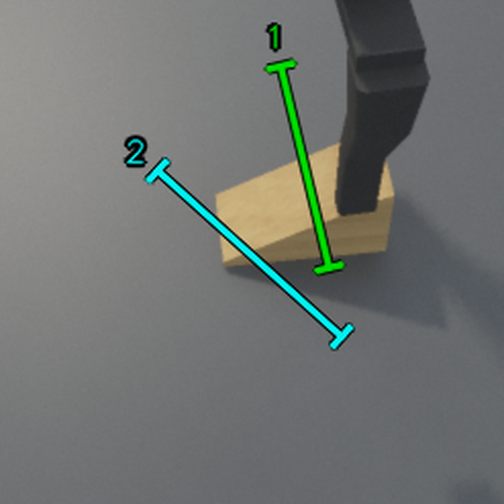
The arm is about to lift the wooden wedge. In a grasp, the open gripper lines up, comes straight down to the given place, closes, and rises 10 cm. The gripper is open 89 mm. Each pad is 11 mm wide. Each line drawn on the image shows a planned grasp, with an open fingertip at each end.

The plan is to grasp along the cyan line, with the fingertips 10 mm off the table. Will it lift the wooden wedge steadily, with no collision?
No
